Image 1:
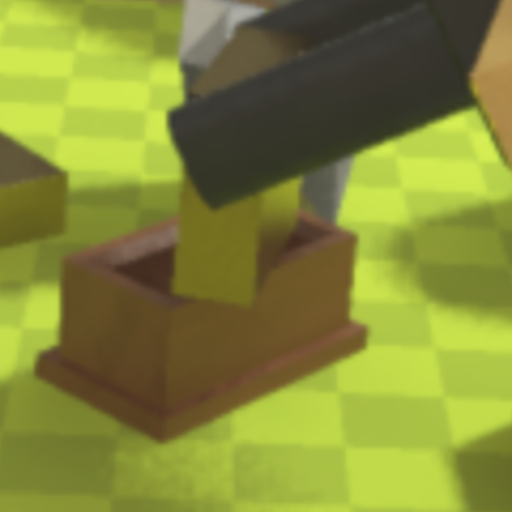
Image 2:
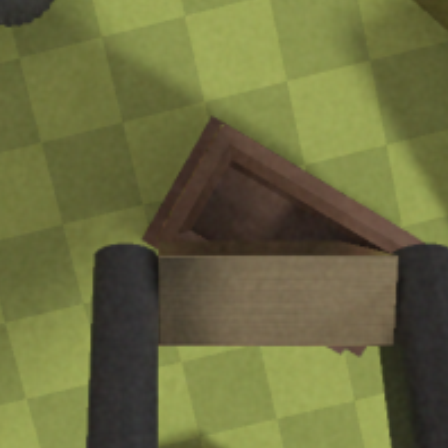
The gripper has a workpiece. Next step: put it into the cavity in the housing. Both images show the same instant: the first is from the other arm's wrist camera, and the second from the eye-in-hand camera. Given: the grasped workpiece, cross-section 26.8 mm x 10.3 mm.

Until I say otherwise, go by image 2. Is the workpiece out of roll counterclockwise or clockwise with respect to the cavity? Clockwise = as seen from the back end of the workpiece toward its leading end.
Counterclockwise
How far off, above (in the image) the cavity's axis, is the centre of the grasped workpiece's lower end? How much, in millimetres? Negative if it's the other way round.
-4.7
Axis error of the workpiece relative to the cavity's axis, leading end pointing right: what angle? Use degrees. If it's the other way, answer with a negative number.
0
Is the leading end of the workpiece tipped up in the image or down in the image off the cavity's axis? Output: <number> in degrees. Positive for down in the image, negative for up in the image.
0
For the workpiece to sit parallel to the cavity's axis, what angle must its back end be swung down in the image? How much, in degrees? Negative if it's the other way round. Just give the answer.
0
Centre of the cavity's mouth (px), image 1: [214, 245]
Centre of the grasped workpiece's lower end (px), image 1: [237, 257]
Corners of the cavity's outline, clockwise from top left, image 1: [103, 259], [253, 204], [319, 232], [171, 290]
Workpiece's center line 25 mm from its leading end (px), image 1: [252, 80]
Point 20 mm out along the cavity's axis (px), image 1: [224, 107]
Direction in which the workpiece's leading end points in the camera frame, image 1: [-0.11, 0.94, 0.33]
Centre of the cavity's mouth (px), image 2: [293, 243]
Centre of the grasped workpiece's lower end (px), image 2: [248, 274]
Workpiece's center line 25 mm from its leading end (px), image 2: [274, 298]
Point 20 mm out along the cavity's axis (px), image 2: [323, 252]
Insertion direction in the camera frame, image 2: [0.00, -0.14, 0.99]
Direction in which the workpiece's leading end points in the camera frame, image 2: [0.00, -0.15, 0.99]
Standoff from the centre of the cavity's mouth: 2.1 mm
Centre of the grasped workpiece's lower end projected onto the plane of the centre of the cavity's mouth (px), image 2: [246, 273]
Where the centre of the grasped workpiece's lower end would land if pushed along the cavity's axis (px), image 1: [235, 271]
